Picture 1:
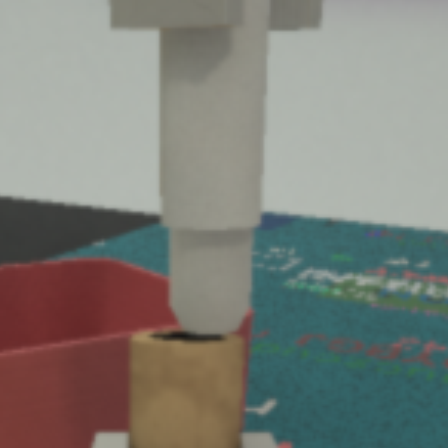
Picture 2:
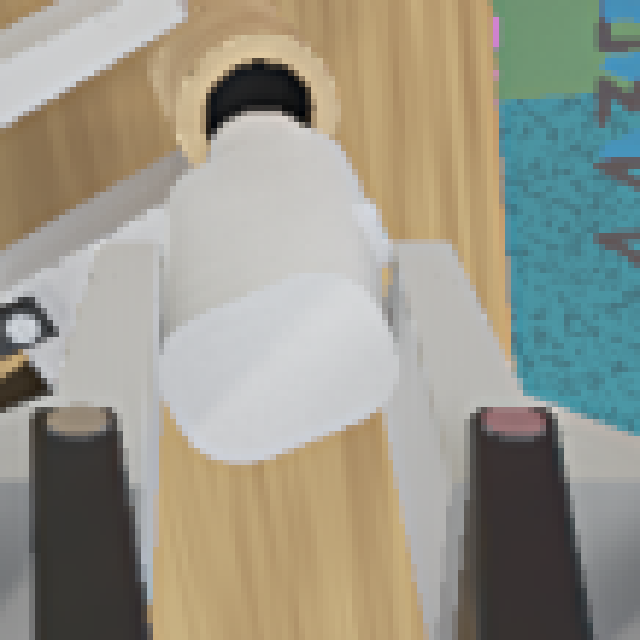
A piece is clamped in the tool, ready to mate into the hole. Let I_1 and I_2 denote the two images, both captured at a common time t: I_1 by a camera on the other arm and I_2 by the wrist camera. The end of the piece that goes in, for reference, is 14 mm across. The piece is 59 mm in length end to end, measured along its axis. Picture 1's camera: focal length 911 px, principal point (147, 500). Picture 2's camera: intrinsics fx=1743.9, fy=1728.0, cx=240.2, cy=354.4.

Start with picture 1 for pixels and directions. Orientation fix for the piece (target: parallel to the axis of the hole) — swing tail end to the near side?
no
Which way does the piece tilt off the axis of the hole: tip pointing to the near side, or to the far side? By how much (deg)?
far side, 9.0 degrees
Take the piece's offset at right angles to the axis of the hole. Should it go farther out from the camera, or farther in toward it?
Farther out from the camera, 2.2 mm.
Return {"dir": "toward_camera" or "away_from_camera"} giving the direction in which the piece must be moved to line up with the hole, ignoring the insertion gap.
{"dir": "away_from_camera"}
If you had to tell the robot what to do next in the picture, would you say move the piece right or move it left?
I'd say move it left.
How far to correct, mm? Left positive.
4.0 mm
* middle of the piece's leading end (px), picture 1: (210, 327)
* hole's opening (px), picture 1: (187, 336)
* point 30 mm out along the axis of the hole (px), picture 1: (193, 161)
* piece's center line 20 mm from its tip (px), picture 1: (211, 211)
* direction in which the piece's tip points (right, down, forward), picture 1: [0.01, 0.90, 0.44]
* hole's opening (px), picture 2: (258, 115)
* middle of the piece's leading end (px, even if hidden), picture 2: (261, 155)
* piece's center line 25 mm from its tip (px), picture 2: (267, 231)
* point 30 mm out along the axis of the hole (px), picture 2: (307, 189)
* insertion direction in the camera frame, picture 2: [-0.17, -0.39, 0.90]
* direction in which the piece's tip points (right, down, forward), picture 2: [-0.02, -0.45, 0.90]
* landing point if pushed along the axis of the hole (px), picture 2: (258, 150)
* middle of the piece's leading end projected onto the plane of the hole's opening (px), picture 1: (209, 338)
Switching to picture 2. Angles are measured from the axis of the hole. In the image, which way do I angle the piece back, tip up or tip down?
Tip down
